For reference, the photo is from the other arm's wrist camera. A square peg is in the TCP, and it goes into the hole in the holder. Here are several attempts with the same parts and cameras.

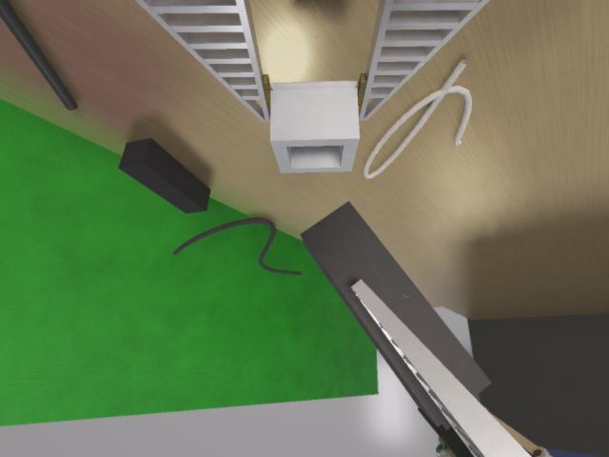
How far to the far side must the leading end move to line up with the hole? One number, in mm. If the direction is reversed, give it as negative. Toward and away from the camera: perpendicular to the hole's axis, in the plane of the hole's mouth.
0

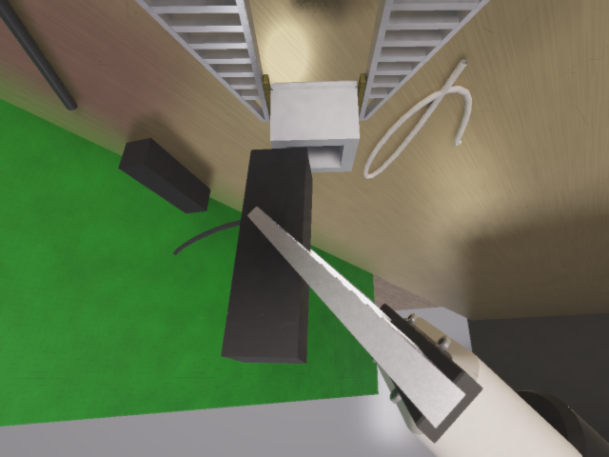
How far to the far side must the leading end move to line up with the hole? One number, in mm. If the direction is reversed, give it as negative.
-1

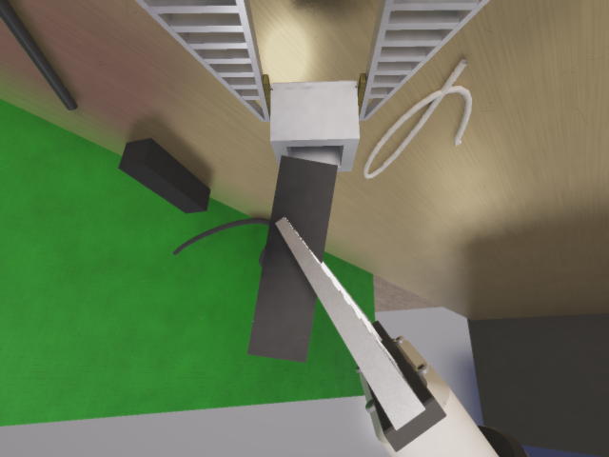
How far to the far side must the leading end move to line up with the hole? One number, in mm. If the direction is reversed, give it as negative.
0

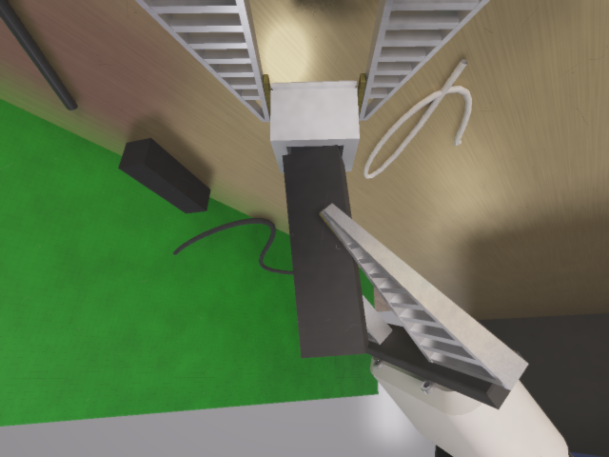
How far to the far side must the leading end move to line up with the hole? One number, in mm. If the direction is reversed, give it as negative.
0

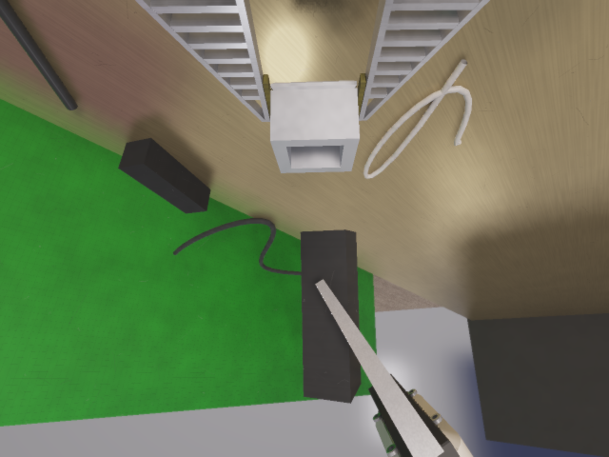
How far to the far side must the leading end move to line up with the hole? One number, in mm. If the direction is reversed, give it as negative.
-30

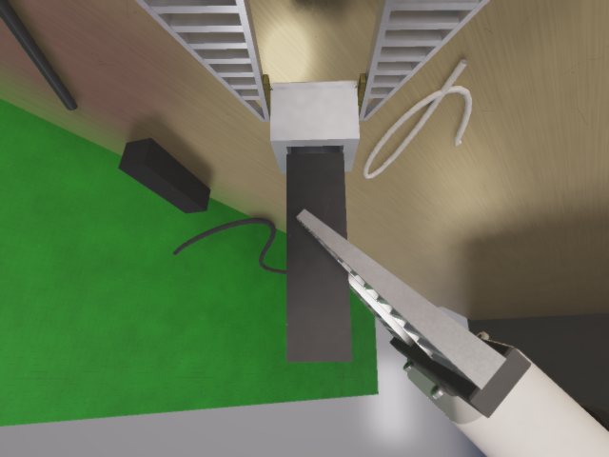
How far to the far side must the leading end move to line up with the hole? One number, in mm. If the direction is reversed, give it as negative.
0

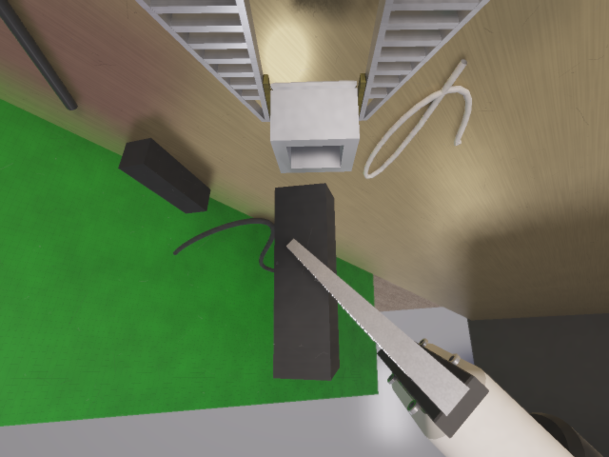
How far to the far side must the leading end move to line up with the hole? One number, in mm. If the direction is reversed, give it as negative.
-12
